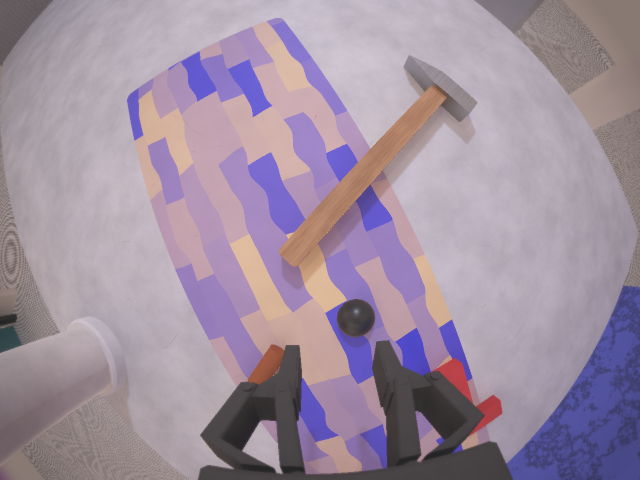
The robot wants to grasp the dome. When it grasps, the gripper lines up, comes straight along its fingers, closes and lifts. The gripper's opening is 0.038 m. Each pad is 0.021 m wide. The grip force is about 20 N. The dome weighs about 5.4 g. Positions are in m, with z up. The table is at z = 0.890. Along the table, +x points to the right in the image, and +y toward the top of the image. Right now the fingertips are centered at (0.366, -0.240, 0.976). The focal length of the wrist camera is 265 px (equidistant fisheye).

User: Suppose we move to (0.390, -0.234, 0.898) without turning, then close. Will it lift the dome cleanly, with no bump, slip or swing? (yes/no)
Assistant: yes

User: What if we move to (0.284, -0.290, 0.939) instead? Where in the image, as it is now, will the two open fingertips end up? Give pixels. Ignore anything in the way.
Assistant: (196, 391) and (243, 396)

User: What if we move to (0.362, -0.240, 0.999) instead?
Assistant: (290, 378) and (377, 374)
